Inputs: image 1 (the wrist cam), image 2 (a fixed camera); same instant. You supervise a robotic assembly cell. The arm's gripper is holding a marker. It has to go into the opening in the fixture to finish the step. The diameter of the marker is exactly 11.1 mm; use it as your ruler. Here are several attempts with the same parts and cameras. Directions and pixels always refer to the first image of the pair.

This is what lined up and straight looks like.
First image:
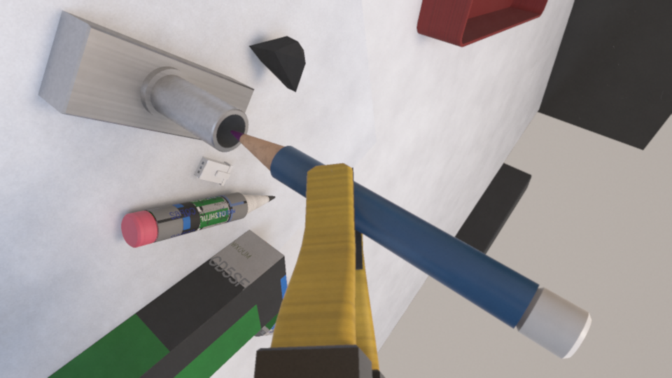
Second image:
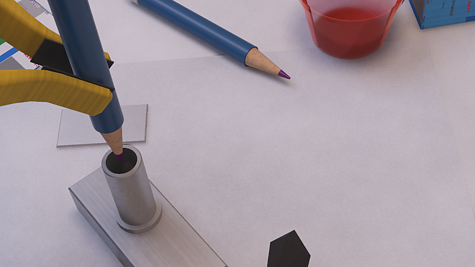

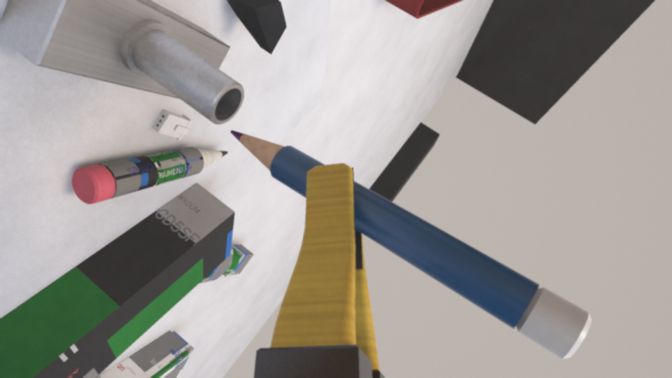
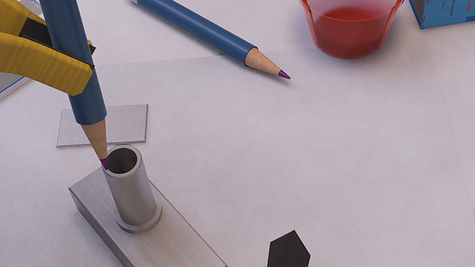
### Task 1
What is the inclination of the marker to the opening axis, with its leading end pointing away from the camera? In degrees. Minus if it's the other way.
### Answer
16
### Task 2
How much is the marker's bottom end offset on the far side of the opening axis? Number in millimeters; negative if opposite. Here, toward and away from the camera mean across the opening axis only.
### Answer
4.0
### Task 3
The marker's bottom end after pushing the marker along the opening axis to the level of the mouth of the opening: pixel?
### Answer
[222, 124]
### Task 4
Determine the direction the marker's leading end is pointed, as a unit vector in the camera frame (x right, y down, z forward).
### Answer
[-0.77, -0.45, 0.46]

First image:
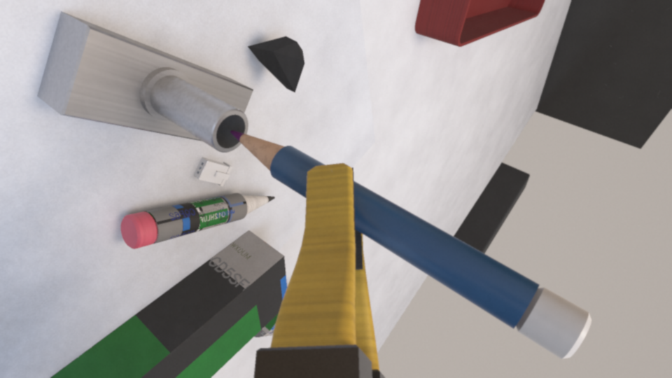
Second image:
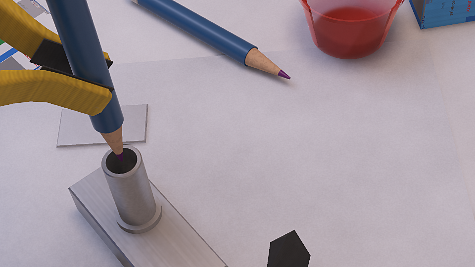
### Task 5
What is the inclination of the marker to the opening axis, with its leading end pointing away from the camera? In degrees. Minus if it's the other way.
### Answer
0
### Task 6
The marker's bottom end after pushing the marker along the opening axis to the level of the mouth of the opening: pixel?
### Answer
[231, 131]
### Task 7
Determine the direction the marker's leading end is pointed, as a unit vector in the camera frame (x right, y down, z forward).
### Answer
[-0.77, -0.45, 0.46]

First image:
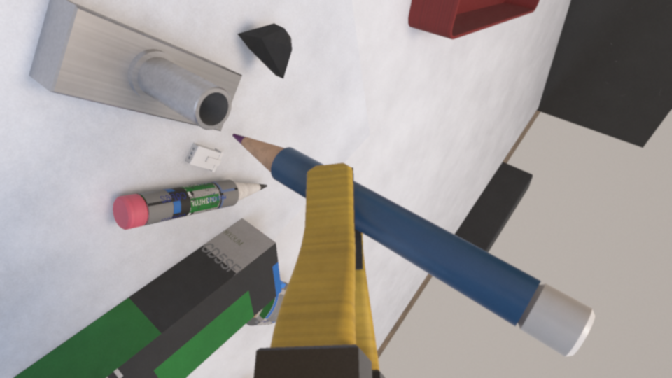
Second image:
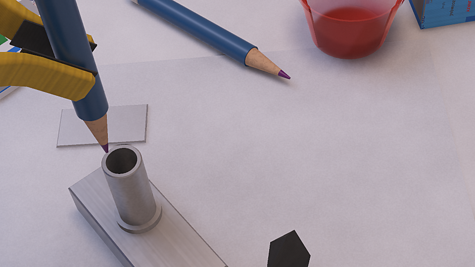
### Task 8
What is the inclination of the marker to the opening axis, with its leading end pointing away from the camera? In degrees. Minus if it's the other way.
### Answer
1
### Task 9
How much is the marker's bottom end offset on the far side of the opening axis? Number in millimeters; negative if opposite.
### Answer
2.3
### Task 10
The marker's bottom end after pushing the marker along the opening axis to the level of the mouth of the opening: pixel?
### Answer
[212, 122]
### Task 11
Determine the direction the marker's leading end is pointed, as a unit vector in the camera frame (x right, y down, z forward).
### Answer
[-0.76, -0.43, 0.49]
